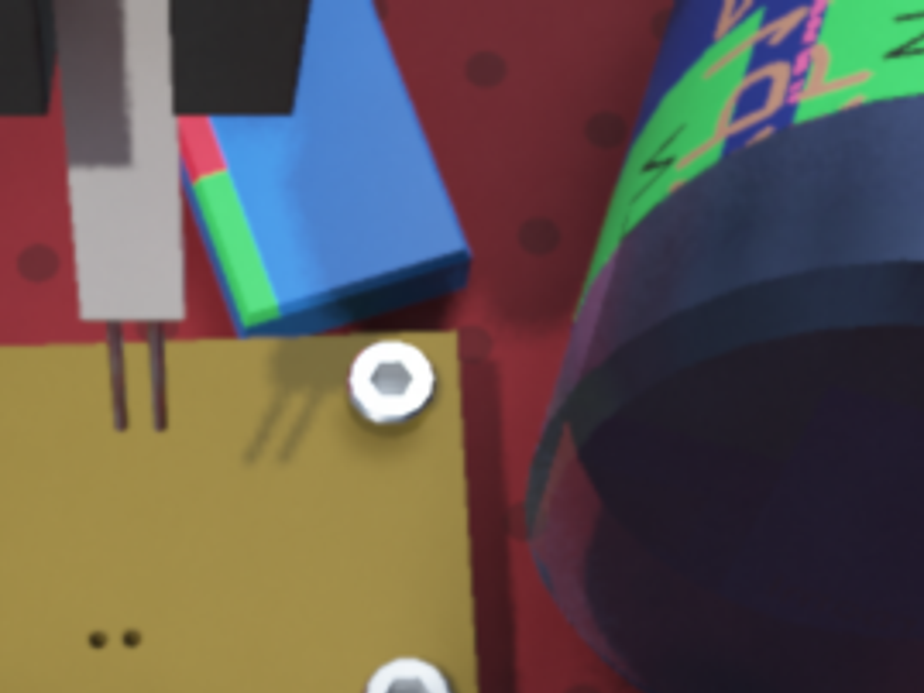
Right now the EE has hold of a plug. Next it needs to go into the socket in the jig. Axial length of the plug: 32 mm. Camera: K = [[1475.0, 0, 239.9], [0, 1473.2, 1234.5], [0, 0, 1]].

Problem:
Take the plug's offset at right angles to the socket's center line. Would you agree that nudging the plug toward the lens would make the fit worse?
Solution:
No
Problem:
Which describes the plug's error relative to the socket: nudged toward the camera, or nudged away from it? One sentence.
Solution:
It's nudged away from the camera.
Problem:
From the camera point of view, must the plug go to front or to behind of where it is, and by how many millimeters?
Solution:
To front, 4.1 mm
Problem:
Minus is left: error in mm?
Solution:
3.8 mm
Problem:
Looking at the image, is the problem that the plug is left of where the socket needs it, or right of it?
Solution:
It's right of it.
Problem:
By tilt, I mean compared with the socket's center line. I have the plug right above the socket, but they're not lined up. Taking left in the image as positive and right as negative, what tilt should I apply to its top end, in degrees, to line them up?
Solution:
3°
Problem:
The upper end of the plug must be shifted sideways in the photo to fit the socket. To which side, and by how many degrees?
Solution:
Left, 3°
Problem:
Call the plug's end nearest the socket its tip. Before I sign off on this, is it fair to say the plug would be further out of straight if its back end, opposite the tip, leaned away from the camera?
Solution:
Yes
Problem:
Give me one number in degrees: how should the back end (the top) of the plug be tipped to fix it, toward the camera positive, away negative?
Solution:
+22°
